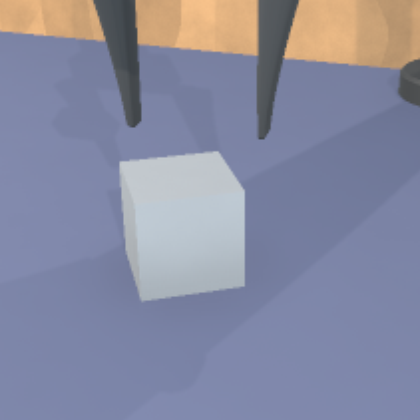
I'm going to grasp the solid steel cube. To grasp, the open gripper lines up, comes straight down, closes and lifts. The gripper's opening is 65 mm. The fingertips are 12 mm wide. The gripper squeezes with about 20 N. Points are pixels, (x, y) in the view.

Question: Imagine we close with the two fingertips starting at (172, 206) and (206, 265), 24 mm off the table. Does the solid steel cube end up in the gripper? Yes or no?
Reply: No
